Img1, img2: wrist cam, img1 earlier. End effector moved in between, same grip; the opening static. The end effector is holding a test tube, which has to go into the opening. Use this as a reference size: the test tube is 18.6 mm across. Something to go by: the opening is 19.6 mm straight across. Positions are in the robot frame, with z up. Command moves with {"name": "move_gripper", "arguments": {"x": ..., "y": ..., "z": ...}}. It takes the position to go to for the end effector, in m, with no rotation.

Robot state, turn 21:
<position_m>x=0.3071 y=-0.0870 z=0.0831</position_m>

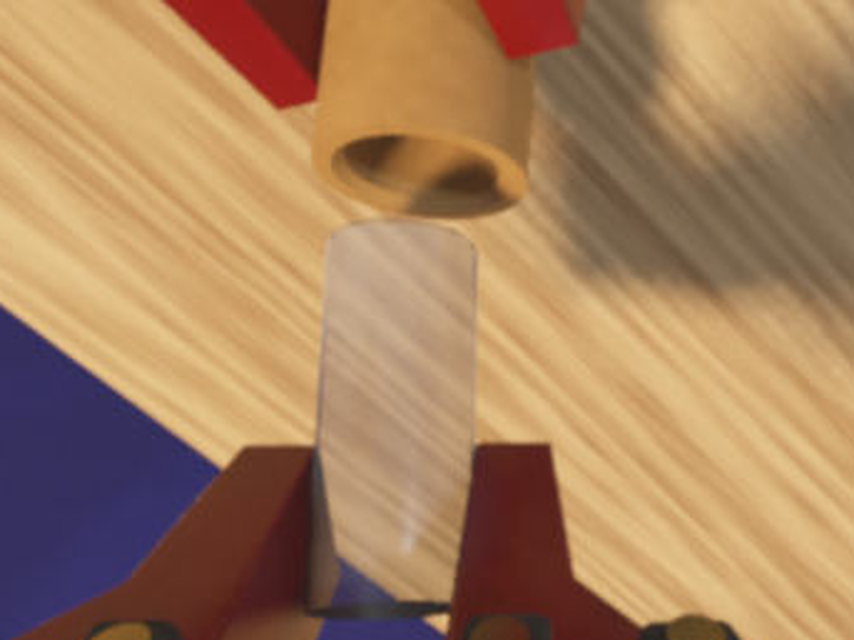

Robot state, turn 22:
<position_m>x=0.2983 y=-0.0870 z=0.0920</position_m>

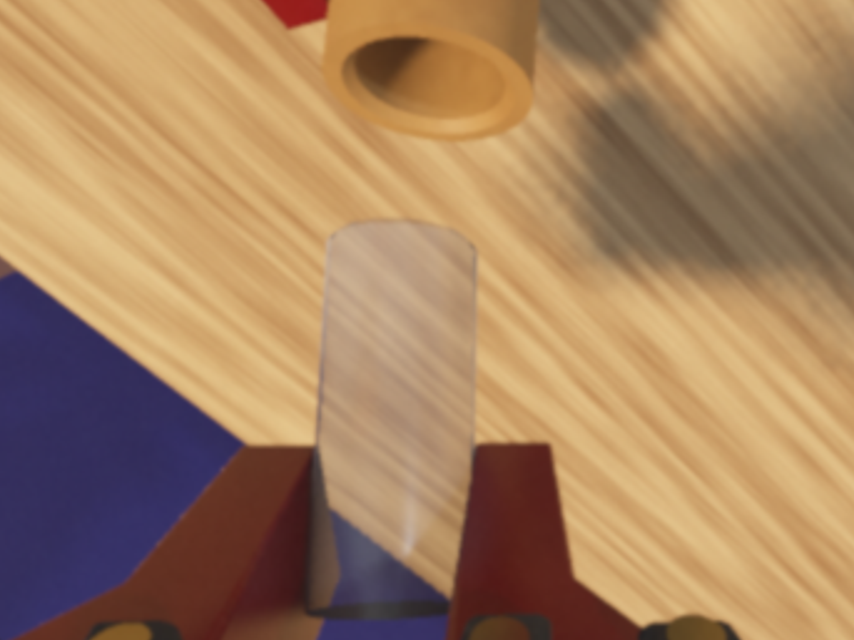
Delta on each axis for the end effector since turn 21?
x=-0.0088 y=0.0000 z=0.0089
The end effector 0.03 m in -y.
{"name": "move_gripper", "arguments": {"x": 0.2983, "y": -0.1170, "z": 0.0920}}
